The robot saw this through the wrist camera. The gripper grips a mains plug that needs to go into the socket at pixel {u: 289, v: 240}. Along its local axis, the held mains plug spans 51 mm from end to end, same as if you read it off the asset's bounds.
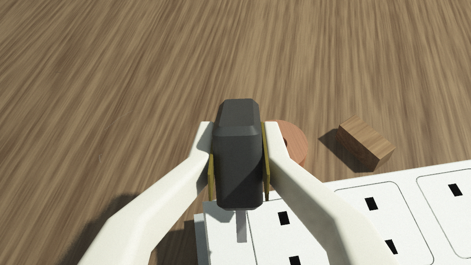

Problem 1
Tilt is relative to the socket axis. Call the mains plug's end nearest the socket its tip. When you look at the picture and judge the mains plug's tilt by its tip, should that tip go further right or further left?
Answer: The tip should go further left.

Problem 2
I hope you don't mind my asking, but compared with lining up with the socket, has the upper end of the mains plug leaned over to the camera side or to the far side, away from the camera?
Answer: Far side

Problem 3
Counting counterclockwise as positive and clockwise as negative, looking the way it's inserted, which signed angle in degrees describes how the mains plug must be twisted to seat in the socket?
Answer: 10°

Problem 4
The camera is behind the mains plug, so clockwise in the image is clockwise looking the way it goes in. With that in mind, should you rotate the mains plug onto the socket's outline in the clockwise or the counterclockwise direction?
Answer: Rotate it in the counterclockwise direction.

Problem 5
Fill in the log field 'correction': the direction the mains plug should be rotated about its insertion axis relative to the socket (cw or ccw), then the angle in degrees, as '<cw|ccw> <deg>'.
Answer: ccw 10

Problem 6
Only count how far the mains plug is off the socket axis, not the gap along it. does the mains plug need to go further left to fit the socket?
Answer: no

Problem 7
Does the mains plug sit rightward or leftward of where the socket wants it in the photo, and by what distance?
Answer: Leftward, 21.8 mm
